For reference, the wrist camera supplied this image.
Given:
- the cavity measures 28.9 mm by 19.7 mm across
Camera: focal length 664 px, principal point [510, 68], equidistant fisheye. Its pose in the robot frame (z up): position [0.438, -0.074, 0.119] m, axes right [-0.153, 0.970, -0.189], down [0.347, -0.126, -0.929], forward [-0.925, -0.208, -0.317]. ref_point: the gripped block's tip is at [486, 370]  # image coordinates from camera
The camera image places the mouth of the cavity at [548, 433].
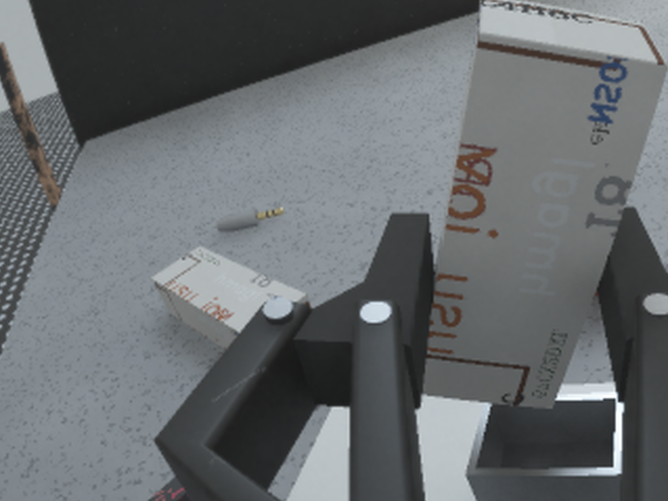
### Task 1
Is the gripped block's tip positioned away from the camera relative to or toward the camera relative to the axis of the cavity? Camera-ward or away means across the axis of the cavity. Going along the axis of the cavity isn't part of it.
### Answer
away
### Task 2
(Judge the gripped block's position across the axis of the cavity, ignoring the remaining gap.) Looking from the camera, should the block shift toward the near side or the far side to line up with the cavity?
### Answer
Near side
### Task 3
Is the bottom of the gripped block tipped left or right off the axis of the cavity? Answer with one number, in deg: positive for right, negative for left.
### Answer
-20
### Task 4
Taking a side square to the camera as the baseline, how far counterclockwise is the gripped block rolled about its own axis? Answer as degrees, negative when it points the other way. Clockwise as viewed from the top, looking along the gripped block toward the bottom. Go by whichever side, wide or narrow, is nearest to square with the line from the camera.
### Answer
10
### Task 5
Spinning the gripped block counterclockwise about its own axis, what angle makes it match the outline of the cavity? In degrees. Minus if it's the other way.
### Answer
-10
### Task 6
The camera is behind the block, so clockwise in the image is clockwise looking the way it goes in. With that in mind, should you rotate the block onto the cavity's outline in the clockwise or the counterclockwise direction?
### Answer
Rotate it in the clockwise direction.
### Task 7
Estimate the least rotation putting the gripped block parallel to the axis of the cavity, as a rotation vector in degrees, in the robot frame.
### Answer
[22, -1, 0]
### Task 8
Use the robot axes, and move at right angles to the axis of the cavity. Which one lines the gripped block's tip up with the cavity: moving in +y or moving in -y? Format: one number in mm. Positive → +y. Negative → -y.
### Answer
11.6
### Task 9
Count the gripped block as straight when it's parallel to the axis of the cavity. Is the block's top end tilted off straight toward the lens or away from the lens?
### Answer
Toward the lens, 9 degrees.
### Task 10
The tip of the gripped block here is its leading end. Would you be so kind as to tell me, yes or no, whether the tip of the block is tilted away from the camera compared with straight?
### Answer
Yes
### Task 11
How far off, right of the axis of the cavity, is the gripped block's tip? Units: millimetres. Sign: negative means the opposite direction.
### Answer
-9.1
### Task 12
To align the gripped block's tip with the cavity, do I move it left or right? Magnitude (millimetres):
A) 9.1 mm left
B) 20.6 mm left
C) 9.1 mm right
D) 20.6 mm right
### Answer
C
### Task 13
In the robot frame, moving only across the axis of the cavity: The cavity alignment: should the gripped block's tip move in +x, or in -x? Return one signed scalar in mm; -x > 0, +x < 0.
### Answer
-5.5
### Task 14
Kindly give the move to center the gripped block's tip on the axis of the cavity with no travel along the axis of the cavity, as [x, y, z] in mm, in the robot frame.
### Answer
[5.5, 11.6, 0.0]
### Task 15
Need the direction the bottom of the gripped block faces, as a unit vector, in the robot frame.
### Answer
[-0.02, -0.37, -0.93]
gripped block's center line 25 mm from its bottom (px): [507, 287]
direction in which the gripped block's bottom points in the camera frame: [-0.18, 0.90, 0.39]
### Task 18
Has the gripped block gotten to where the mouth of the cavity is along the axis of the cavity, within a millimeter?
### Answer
no
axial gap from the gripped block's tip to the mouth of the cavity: 15.3 mm
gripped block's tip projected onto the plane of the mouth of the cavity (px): [500, 415]
